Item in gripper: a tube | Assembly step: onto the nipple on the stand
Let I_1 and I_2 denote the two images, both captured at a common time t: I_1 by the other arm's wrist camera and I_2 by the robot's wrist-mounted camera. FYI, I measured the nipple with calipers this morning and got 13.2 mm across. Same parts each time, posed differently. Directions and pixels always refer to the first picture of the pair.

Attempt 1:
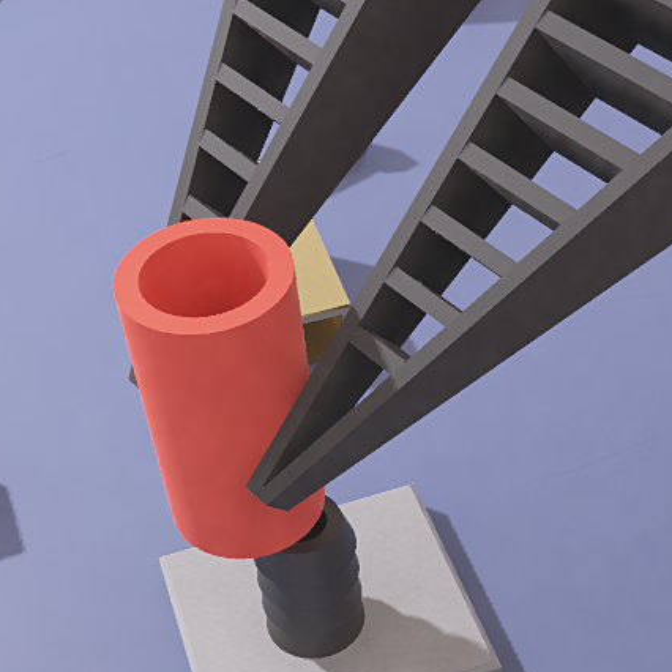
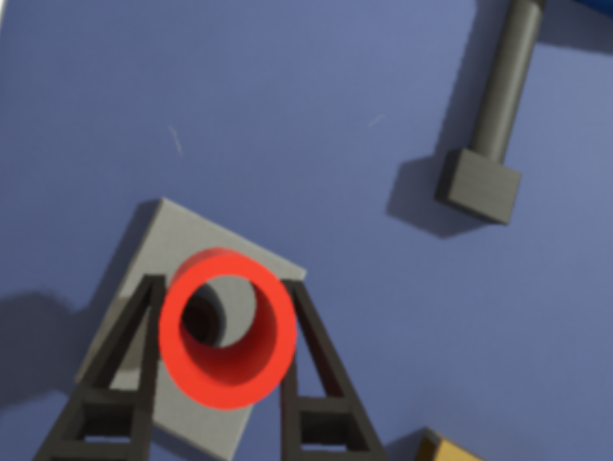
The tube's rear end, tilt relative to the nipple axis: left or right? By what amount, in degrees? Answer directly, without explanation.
0.0 degrees
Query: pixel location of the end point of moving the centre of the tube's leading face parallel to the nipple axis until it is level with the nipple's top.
(252, 520)

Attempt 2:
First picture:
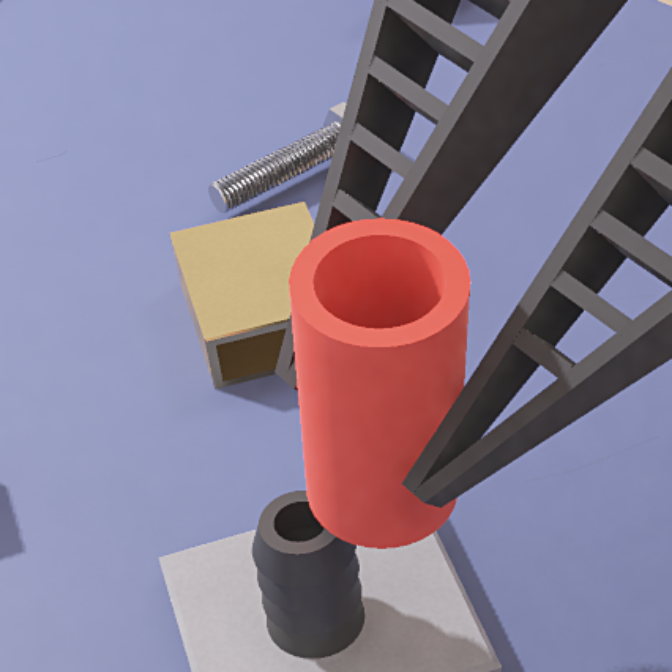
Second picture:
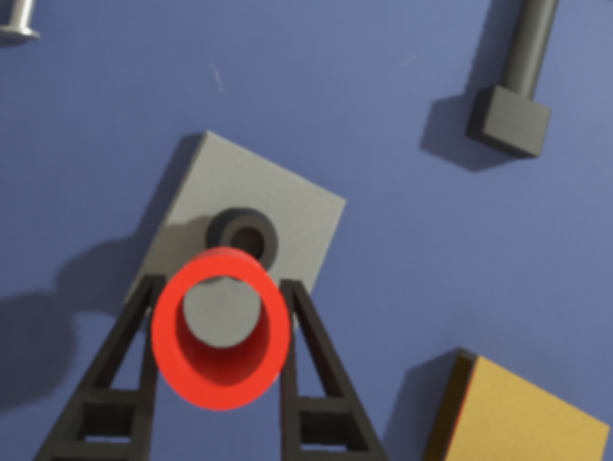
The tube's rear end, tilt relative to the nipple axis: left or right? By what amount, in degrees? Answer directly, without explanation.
right, 2.3 degrees
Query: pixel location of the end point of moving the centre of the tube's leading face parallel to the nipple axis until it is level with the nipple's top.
(383, 499)

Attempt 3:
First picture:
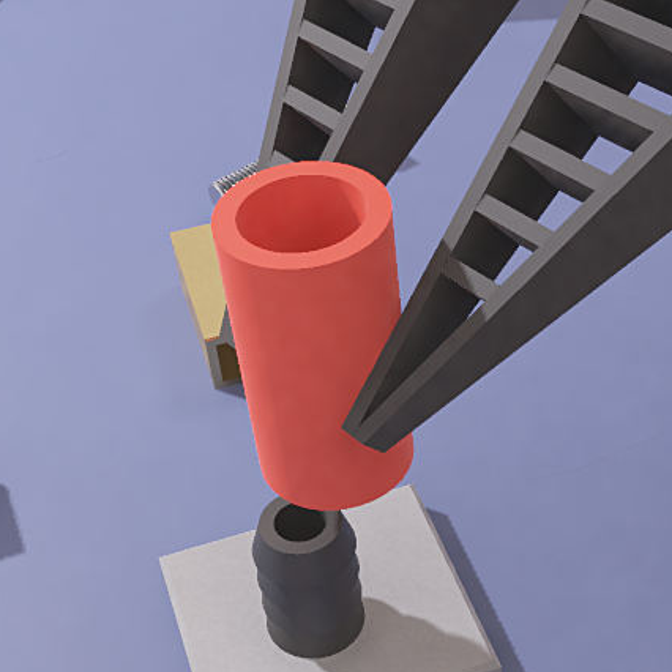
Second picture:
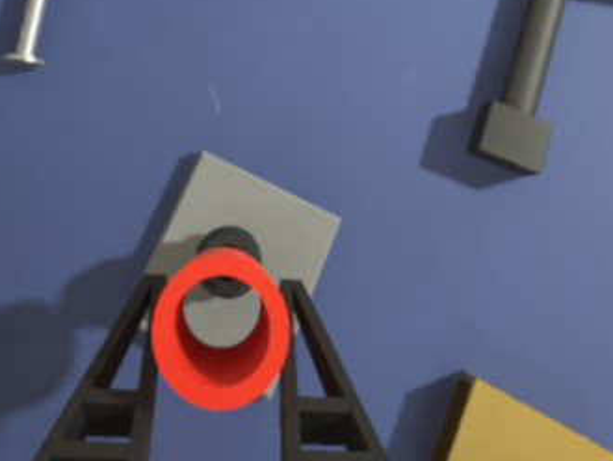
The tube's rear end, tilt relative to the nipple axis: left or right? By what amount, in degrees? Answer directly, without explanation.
left, 1.0 degrees
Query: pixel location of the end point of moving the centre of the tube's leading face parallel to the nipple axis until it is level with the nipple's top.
(342, 495)
